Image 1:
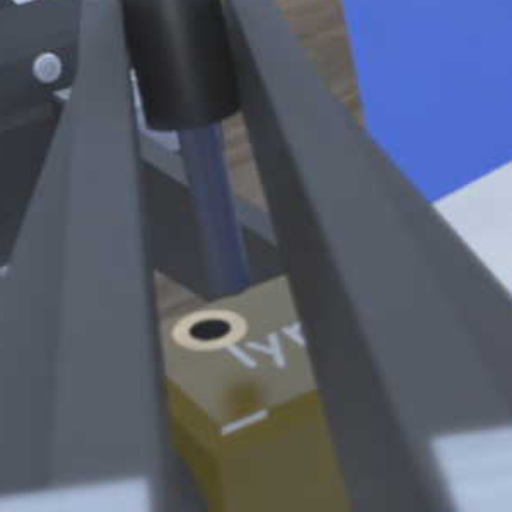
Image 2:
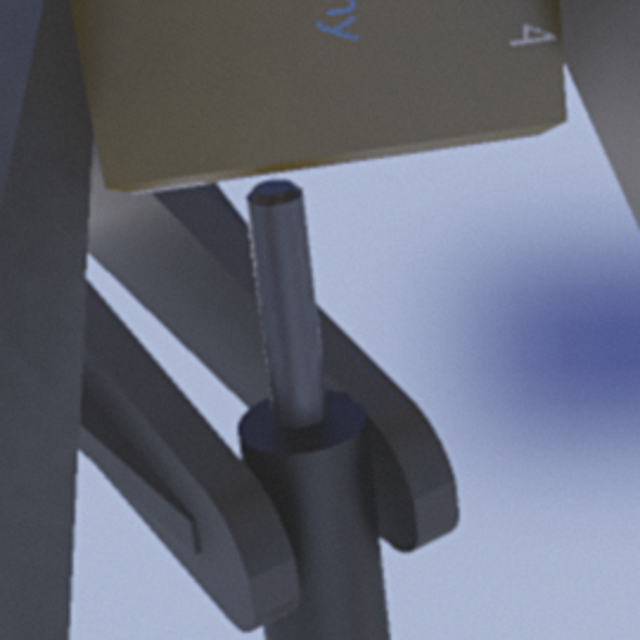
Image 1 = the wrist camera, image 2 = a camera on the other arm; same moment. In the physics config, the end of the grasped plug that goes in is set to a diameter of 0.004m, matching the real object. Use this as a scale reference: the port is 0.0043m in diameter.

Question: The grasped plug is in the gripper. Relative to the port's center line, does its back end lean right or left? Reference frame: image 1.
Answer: left
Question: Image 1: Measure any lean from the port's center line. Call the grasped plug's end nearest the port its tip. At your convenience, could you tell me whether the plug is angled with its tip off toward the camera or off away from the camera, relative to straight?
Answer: Toward
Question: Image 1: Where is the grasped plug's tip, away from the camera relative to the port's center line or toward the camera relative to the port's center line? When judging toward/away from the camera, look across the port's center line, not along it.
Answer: toward
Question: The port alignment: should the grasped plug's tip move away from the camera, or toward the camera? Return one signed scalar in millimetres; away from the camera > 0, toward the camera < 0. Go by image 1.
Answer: 2.6
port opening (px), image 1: (209, 329)
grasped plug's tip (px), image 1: (232, 290)
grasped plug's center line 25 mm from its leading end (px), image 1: (178, 43)
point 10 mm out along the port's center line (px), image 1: (198, 241)
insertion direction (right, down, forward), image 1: [0.13, 0.92, 0.36]
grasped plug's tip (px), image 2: (273, 186)
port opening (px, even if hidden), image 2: (247, 143)
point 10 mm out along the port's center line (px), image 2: (267, 271)
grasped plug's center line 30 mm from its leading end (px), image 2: (319, 567)
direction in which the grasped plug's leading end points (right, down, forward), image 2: [-0.10, -0.95, -0.28]
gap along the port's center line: 5.6 mm
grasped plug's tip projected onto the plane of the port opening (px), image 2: (263, 115)
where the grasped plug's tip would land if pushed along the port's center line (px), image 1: (238, 340)
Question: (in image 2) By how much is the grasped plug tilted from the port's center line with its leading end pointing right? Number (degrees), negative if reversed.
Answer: 1
